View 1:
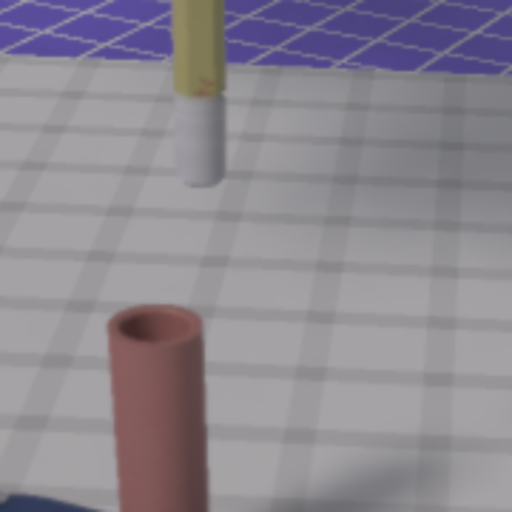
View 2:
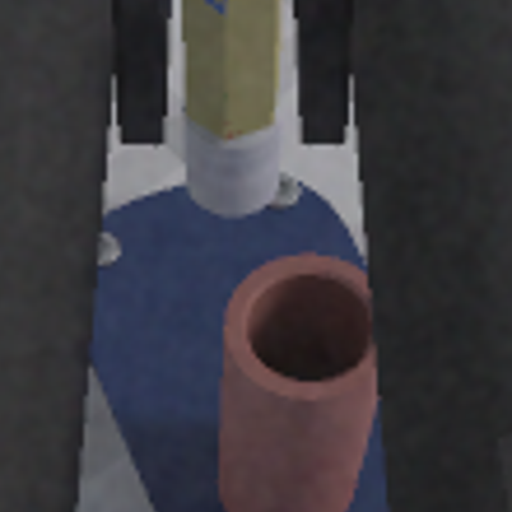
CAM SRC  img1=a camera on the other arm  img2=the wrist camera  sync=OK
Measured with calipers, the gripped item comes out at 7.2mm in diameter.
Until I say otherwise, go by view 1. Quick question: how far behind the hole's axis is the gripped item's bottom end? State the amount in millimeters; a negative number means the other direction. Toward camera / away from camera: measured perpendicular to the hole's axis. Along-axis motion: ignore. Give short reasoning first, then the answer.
View 1: lower end at [201, 181], hole at [155, 324]
View 2: lower end at [232, 182], hole at [309, 325]
Let g be the gap along the axis, d the offset away from view 1's camera, and s the offset to the right in view 1
s ≈ 7.6 mm
In view 1 it looks 20.0 mm out along the axis: 0.9 g + 0.43 d - 0.01 s = 20.0
In view 2 it looks 10.8 mm out along the axis: 0.4 g - 0.78 d + 0.48 s = 10.8
Solving: g = 21.4 mm, d = 1.8 mm
So: 1.8
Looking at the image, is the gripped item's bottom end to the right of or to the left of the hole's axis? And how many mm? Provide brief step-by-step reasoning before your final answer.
Lower end at [201, 181], hole at [155, 324]
Gap along the axis ≈ 21.4 mm
Pushed straight in, it lands at [205, 318]
Its miss has a component of 50.4 px to the right
Scale that way ≈ 6.63 px/mm
Offset = 50.4 / 6.63 = 7.6 mm
So: 7.6 mm right
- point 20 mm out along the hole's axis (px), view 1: [148, 196]
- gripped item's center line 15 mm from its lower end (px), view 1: [199, 76]
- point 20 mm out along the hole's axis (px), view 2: [323, 228]
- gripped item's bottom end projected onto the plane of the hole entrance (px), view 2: [227, 290]
